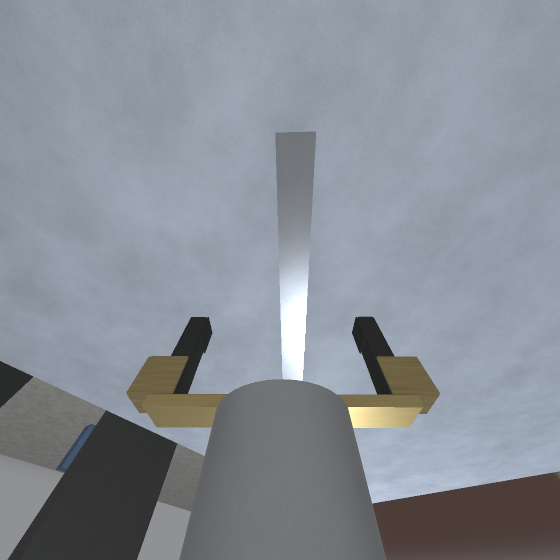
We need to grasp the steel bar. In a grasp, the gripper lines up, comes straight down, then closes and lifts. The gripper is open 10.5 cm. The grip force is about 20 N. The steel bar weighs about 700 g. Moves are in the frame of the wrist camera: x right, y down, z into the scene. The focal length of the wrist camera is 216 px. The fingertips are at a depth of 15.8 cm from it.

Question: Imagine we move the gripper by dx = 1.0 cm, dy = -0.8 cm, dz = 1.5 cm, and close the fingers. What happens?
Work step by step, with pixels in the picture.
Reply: Open fingertips: [228, 311] and [359, 310]
Their height above the table: 2.4 cm
Way in: clear.
Between the pads: nothing. They close 0.8 cm short of it.
Answer: The fingers miss it, and close on air.
